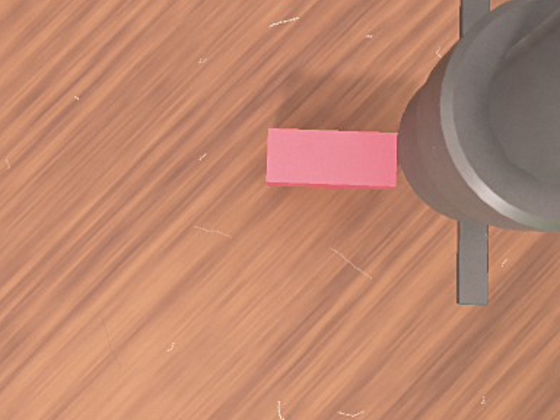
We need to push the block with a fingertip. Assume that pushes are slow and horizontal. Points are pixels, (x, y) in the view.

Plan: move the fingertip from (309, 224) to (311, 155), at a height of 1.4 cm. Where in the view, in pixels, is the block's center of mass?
(329, 160)

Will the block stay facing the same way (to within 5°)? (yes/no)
no
